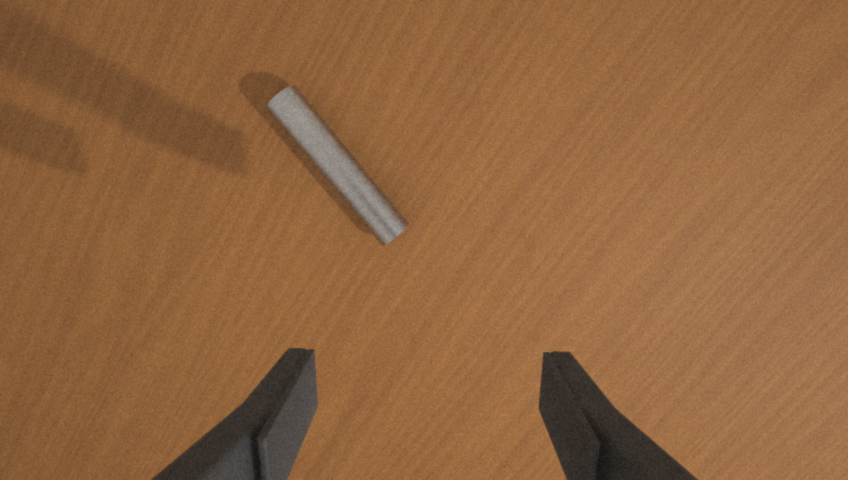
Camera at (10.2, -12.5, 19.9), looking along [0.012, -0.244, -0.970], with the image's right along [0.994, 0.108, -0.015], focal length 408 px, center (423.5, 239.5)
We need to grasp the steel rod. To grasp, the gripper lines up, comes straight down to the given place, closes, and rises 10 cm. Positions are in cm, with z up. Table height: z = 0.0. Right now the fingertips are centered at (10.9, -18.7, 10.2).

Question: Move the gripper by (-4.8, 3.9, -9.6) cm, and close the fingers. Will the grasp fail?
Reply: No.

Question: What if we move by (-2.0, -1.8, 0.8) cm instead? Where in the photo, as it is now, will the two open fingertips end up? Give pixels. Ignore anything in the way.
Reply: (226, 447) and (458, 451)

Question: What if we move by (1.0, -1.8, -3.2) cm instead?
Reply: (367, 372) and (536, 374)
